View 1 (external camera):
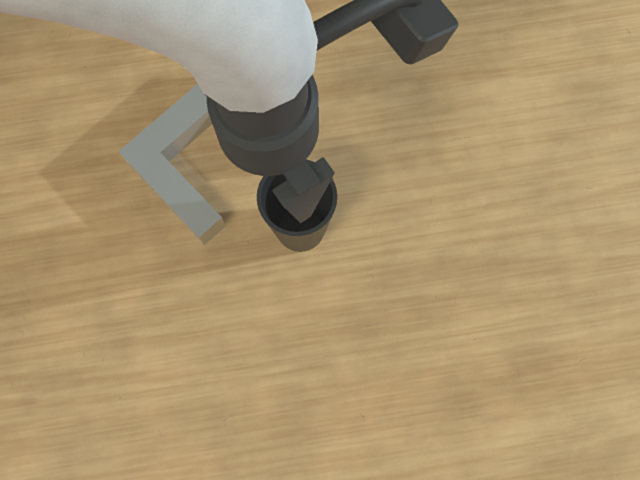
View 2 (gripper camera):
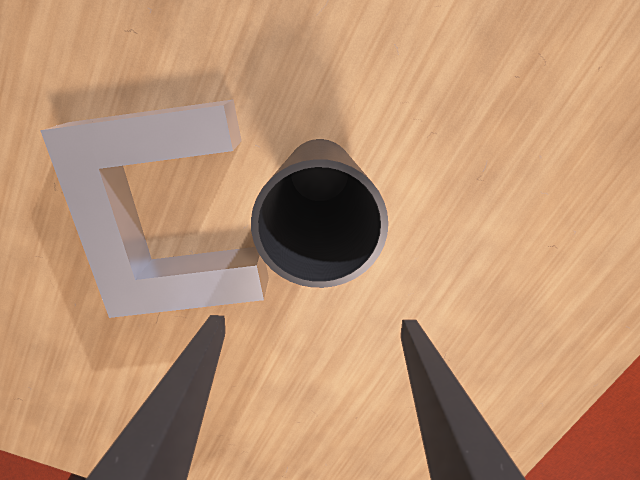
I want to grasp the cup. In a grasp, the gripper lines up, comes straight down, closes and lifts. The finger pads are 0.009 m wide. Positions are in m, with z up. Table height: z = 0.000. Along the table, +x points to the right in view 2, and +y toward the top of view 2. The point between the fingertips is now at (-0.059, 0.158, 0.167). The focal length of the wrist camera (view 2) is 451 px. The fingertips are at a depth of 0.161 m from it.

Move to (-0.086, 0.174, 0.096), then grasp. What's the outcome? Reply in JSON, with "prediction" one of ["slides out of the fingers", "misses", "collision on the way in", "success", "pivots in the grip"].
{"prediction": "success"}

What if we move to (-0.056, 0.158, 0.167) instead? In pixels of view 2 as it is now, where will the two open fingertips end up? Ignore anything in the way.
(232, 323) and (408, 327)

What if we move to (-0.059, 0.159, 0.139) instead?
(238, 285) and (390, 289)

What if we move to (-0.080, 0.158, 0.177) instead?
(156, 340) and (343, 344)

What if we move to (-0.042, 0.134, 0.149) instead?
(280, 348) and (431, 351)

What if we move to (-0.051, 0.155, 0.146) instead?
(255, 302) and (411, 306)

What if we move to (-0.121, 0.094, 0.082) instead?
(156, 335) and (263, 337)

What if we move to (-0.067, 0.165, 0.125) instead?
(224, 257) and (368, 261)
